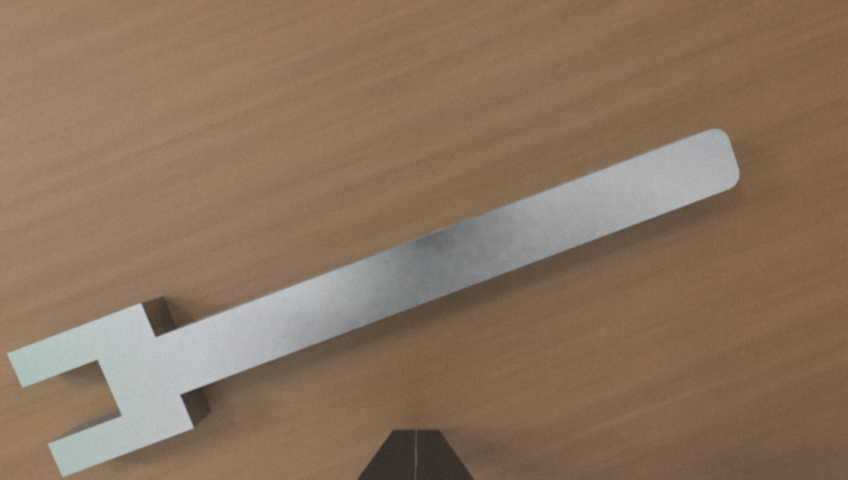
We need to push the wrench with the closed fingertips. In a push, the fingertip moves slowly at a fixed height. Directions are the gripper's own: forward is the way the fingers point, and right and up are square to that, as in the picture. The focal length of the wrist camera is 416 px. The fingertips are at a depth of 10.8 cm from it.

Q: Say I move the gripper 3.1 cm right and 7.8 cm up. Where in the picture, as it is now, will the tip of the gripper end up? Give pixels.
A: (543, 141)

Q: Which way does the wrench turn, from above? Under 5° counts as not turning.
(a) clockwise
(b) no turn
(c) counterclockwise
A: c
